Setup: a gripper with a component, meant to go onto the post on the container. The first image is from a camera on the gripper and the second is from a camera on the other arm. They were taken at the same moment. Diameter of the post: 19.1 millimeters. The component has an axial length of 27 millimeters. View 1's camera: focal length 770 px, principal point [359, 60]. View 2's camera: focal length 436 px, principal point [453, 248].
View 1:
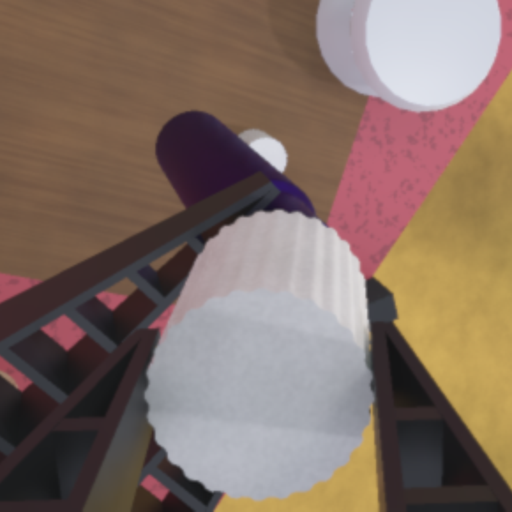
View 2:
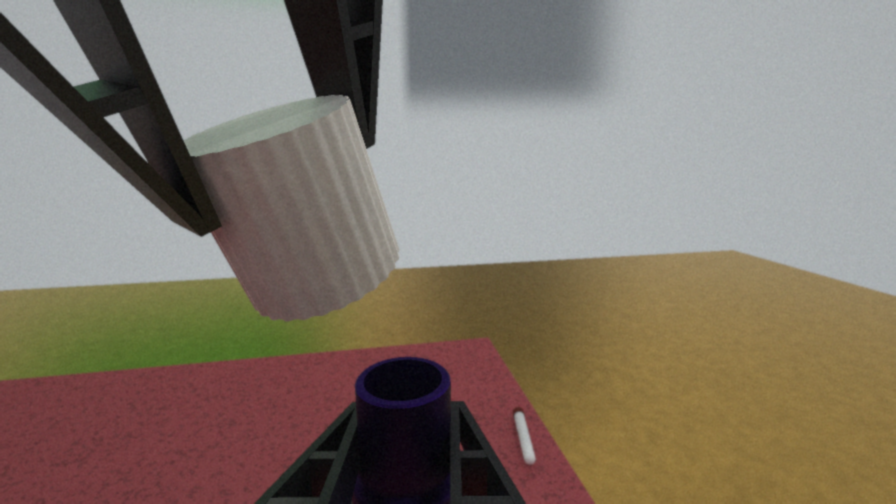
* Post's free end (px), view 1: [298, 269]
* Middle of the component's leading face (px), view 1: [277, 294]
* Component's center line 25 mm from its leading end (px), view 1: [261, 387]
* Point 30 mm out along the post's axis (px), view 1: [360, 341]
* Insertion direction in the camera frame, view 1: [-0.38, -0.11, 0.92]
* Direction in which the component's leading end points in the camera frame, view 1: [-0.03, -0.14, 0.99]
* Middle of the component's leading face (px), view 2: [327, 270]
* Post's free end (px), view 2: [403, 378]
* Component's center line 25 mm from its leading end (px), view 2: [267, 135]
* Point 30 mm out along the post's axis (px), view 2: [398, 232]
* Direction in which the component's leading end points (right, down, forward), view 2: [0.22, 0.84, 0.50]
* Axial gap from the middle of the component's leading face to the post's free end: 23.9 mm
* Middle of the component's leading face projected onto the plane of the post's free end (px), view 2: [336, 390]
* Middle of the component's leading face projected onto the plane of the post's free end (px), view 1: [239, 243]
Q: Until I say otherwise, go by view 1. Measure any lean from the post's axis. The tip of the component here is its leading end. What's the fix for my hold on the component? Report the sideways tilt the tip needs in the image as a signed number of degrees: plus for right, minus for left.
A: -21°
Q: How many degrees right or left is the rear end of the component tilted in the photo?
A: 21° left.
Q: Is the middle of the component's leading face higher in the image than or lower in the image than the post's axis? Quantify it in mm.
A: Higher, 6.7 mm
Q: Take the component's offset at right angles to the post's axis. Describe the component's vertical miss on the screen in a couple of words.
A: Too far up
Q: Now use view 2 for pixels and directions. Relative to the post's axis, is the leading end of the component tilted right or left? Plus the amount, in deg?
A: Right, 15°
